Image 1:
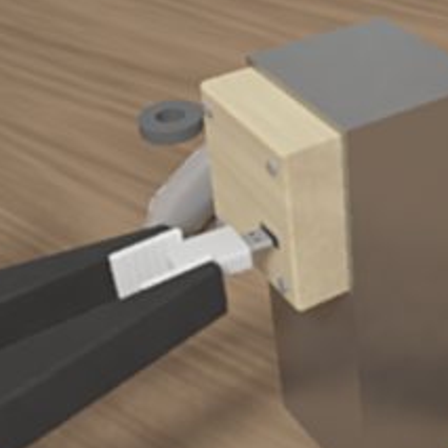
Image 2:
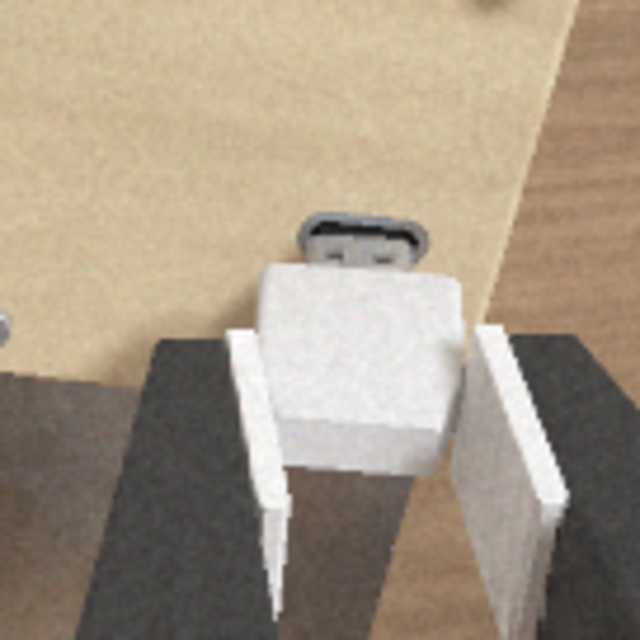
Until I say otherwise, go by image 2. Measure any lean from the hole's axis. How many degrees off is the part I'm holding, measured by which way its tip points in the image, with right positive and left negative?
5.9°

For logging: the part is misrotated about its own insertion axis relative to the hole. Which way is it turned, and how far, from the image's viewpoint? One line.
counterclockwise 6.1 degrees
